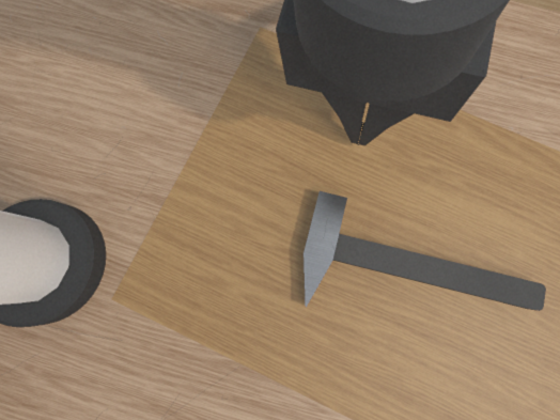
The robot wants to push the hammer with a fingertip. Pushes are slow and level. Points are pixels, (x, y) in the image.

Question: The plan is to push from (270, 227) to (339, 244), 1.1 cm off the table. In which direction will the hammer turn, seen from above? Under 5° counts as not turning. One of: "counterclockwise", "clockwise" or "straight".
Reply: straight
